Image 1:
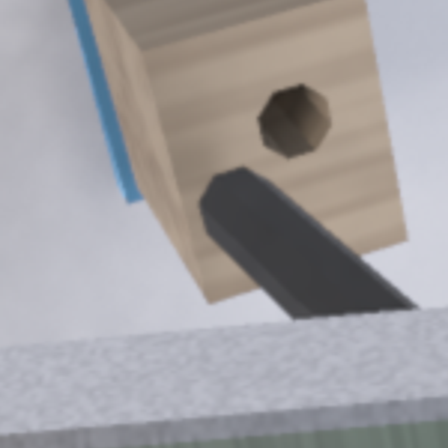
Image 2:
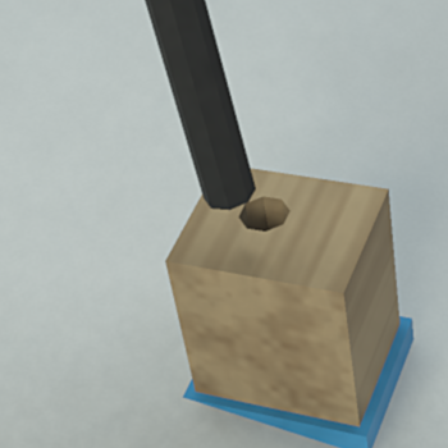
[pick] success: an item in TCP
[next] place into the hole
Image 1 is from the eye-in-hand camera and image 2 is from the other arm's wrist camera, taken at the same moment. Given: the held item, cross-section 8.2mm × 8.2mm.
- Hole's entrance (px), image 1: (295, 121)
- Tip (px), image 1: (237, 205)
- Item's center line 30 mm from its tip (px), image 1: (336, 297)
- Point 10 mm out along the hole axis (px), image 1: (323, 155)
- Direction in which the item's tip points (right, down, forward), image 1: [-0.44, -0.43, 0.79]
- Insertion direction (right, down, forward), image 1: [-0.41, -0.54, 0.74]
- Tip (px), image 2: (230, 194)
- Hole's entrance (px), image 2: (264, 213)
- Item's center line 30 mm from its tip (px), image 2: (186, 41)
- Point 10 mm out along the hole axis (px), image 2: (257, 171)
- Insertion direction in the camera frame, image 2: [0.15, 0.72, 0.68]
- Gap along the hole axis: 15.2 mm
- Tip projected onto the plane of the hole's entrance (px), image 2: (241, 259)
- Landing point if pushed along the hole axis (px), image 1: (199, 151)
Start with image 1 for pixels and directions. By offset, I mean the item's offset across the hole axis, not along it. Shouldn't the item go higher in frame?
Yes
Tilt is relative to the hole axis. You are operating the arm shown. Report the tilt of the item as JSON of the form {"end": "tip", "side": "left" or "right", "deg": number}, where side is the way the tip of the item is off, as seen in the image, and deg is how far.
{"end": "tip", "side": "left", "deg": 2}
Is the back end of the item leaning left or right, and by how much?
Right, 2°
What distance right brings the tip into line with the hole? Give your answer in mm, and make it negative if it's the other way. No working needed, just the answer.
11.5
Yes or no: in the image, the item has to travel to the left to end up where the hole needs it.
No
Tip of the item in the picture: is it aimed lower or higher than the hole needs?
lower
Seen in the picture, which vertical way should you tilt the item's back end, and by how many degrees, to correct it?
Down, 7°
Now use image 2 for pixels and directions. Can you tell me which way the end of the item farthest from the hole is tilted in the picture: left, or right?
Left
